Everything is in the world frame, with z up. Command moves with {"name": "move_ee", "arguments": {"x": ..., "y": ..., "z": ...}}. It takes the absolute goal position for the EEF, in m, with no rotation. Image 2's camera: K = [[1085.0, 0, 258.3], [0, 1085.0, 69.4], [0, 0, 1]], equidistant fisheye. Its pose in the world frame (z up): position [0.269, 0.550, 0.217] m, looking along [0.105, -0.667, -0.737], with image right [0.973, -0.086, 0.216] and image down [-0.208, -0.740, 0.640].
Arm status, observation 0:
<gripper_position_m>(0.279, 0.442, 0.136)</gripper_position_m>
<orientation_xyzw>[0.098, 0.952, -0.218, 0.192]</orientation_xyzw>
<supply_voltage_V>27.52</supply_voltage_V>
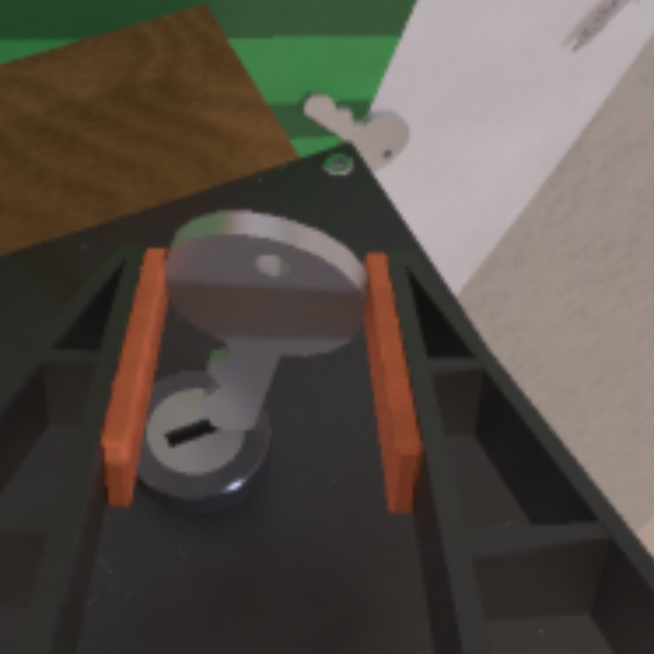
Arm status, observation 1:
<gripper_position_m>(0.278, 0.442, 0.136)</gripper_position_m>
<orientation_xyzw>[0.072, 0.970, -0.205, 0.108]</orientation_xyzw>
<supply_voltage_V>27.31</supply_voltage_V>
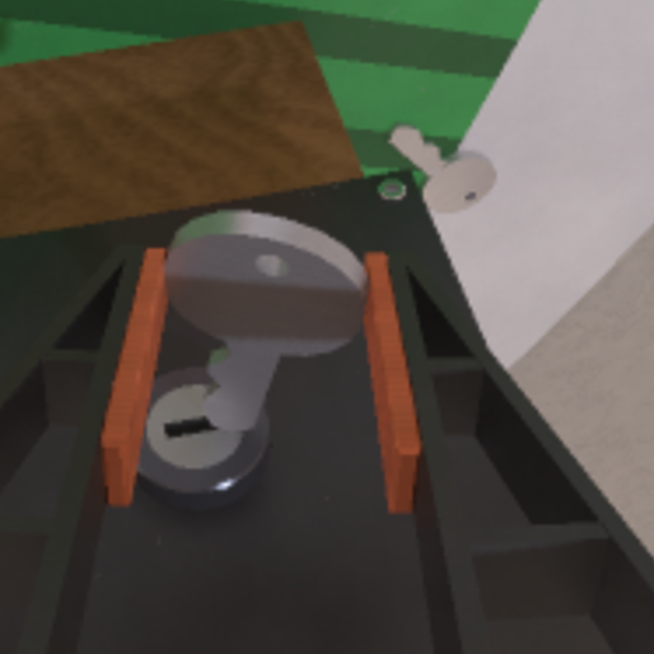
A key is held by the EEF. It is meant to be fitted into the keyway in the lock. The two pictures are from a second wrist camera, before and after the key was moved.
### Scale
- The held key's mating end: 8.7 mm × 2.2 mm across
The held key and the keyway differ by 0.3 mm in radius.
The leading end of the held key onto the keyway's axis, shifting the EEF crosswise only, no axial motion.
{"name": "move_ee", "arguments": {"x": 0.274, "y": 0.442, "z": 0.135}}
